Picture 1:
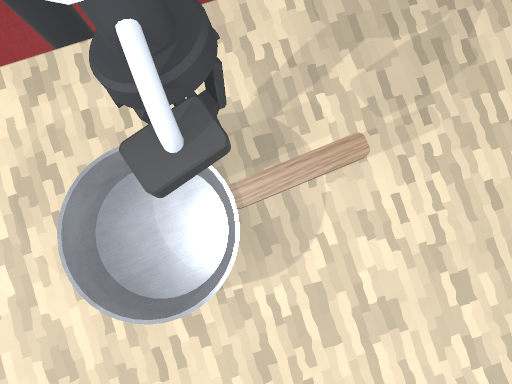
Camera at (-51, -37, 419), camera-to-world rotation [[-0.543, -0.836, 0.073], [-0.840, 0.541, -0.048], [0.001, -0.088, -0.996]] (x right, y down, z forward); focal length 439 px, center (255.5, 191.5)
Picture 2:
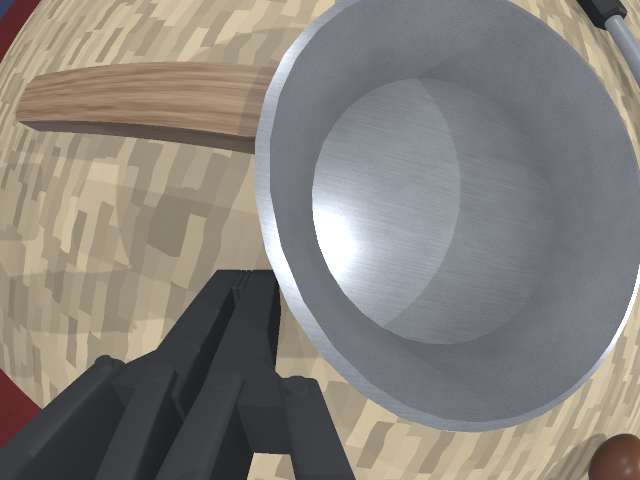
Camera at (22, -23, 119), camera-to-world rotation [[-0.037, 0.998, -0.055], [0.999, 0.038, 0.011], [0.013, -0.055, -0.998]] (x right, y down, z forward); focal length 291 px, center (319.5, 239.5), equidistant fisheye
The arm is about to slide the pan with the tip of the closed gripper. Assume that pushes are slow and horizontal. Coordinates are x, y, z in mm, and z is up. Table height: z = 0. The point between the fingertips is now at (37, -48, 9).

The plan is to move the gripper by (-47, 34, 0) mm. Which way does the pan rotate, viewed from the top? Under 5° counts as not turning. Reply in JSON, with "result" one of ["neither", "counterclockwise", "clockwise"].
{"result": "clockwise"}

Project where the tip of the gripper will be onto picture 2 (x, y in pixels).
(342, 175)

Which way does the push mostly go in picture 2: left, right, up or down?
up

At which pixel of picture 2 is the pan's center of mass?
(457, 188)

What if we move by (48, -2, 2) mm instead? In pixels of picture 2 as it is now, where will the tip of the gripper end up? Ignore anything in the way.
(244, 405)
